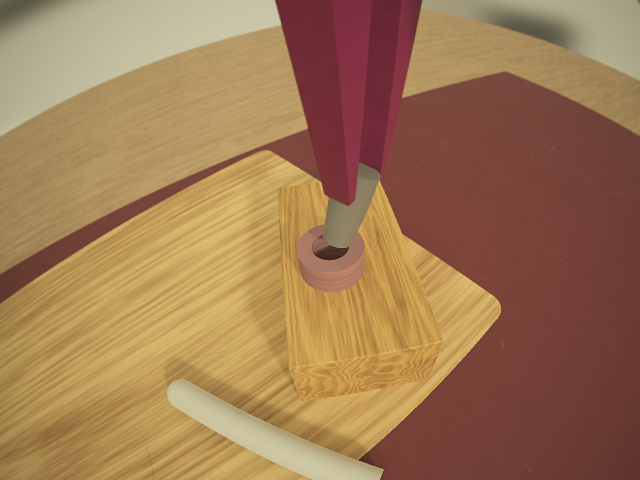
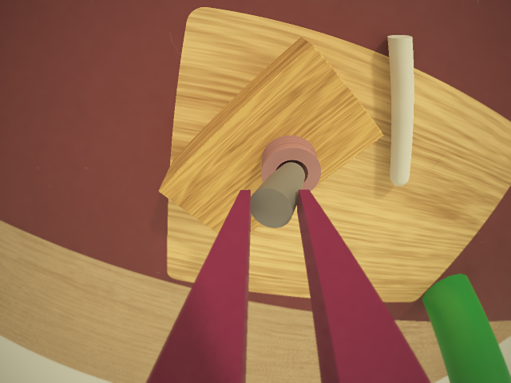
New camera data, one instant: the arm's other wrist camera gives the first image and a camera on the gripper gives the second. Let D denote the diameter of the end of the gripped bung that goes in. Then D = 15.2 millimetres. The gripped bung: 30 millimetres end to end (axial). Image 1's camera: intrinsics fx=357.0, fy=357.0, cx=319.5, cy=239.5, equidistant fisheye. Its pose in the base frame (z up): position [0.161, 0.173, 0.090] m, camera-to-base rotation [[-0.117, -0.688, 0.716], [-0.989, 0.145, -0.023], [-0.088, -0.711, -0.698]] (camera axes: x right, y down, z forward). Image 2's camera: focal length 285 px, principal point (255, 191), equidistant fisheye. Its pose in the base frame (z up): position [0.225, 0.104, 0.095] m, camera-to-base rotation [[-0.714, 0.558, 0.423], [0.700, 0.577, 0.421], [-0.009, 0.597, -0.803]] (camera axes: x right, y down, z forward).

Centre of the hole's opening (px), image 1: (330, 246)
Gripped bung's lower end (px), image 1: (337, 239)
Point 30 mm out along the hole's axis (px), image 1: (324, 186)
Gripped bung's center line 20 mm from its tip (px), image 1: (351, 195)
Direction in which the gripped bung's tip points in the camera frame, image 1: [-0.24, 0.82, 0.53]
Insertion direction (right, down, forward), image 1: [0.09, 0.71, 0.70]
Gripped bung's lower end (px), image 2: (292, 174)
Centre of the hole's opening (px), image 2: (291, 174)
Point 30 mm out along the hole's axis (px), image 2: (298, 217)
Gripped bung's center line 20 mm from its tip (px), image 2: (278, 195)
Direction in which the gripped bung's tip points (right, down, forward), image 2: [0.36, -0.44, 0.82]
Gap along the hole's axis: 5.3 mm
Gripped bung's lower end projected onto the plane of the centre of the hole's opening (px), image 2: (290, 168)
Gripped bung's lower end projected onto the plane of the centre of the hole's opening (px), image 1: (337, 248)

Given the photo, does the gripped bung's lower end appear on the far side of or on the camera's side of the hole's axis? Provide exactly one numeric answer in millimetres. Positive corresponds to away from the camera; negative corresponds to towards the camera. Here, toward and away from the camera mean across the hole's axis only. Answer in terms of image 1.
-1.8

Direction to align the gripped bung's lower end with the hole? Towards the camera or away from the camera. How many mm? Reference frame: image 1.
1.8 mm away

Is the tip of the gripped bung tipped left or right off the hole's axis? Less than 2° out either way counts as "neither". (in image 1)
Left

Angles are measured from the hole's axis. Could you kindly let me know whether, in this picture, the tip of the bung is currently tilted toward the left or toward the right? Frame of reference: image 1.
The tip is tilted toward the left.

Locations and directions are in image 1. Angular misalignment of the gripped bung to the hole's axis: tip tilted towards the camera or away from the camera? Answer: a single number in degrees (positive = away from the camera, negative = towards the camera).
-11

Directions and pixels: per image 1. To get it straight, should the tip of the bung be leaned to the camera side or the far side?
Lean it 11° to the far side.

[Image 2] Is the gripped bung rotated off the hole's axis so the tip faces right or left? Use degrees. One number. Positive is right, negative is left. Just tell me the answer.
18
